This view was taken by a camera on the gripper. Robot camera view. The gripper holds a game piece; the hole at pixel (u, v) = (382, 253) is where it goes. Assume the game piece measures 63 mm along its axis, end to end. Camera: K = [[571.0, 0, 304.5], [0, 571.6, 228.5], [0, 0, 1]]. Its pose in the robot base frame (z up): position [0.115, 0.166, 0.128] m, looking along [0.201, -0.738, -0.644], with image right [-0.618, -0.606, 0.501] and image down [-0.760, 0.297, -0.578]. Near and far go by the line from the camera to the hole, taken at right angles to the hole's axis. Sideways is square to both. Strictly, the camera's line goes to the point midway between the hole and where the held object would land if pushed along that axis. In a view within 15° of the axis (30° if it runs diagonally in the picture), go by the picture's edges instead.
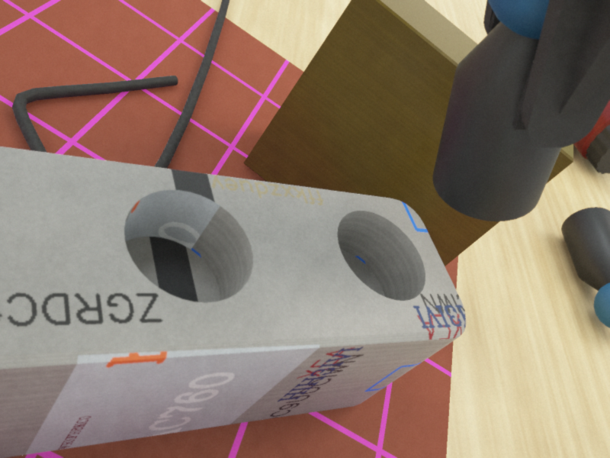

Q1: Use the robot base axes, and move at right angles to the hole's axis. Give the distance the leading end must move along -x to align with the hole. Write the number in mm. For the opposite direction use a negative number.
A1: -2.7

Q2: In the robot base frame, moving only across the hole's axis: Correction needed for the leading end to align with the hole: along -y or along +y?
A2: +y

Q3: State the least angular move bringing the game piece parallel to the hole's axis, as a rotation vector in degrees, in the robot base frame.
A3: [21, -22, 0]

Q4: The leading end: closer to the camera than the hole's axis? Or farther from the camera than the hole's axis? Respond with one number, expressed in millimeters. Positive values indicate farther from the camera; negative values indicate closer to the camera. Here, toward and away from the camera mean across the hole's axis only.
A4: +18.9

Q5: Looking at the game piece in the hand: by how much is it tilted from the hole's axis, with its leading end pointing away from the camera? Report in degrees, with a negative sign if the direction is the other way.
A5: +20.1

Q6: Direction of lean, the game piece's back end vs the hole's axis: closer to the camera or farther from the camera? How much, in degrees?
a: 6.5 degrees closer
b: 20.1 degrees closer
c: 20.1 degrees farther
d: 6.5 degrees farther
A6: b

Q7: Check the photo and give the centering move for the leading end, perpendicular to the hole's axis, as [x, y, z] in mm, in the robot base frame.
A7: [2.7, 19.2, 0.0]
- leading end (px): [485, 184]
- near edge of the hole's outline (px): [356, 276]
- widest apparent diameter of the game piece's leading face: 105 px
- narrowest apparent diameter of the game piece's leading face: 67 px
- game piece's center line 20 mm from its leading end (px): [506, 117]
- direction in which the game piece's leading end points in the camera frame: [0.00, 0.67, 0.74]
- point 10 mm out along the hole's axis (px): [408, 230]
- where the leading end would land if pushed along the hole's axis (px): [425, 237]
